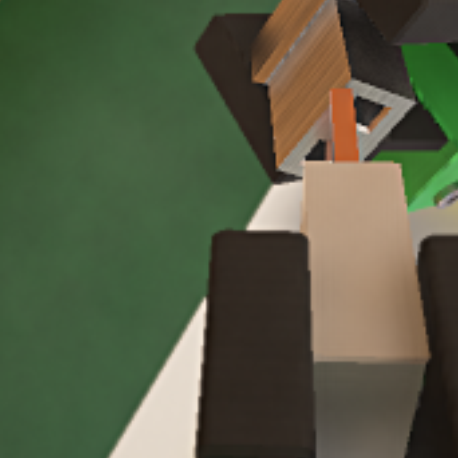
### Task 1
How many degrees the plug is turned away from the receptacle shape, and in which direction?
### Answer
28° counterclockwise
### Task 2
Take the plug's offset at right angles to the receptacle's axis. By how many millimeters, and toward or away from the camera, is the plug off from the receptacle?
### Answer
3.1 mm toward the camera.
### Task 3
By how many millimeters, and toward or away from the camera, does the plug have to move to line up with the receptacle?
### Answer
3.1 mm away from the camera.
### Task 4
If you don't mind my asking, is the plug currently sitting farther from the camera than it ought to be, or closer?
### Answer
closer
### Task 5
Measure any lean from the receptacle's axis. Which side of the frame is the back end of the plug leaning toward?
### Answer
Left
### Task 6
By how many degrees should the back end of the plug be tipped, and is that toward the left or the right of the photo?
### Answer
4°, toward the right.
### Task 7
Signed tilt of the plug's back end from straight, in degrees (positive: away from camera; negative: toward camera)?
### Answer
-4°
